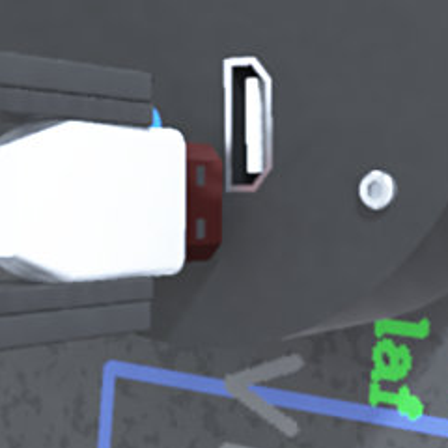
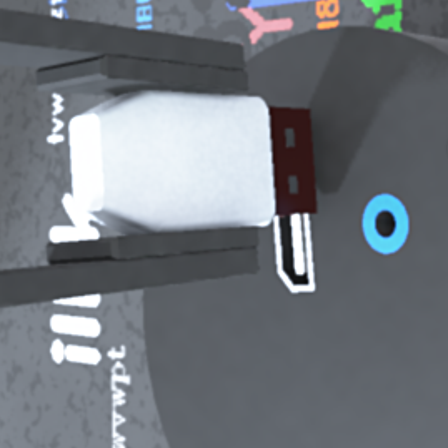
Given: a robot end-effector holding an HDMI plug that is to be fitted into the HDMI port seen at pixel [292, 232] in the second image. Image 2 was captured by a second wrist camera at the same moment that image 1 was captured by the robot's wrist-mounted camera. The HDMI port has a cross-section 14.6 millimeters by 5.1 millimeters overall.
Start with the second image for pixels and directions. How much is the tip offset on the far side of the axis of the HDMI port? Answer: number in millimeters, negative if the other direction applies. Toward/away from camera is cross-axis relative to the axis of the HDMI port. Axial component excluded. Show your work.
The second image: tip at (303, 162), HDMI port at (292, 232)
The first image: tip at (207, 202), HDMI port at (248, 124)
Let g be the gap along the axis, d the offset away from the second image's camera, and s the offset downward in the second image
s ≈ -9.5 mm
In the second image it looks -2.1 mm out along the axis: 0.72 g + 0.69 d + 0.03 s = -2.1
In the first image it looks 3.8 mm out along the axis: 0.58 g - 0.81 d + 0.06 s = 3.8
Solving: g = 1.6 mm, d = -4.3 mm
=> -4.3

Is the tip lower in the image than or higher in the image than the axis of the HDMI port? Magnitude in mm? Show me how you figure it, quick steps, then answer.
Tip at (303, 162), HDMI port at (292, 232)
Gap along the axis ≈ 1.6 mm
Pushed straight in, it lands at (312, 162)
Its miss has a component of 69.6 px up in the image
Scale that way ≈ 7.32 px/mm
Offset = 69.6 / 7.32 = 9.5 mm
=> higher, 9.5 mm
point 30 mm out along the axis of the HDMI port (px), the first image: (61, 103)
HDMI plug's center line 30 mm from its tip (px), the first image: (10, 201)
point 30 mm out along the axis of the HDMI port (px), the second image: (93, 250)
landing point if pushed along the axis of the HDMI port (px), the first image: (216, 202)

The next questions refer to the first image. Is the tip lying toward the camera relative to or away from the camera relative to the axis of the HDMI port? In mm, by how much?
away, 4.1 mm

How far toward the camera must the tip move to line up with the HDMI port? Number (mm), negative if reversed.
+4.1
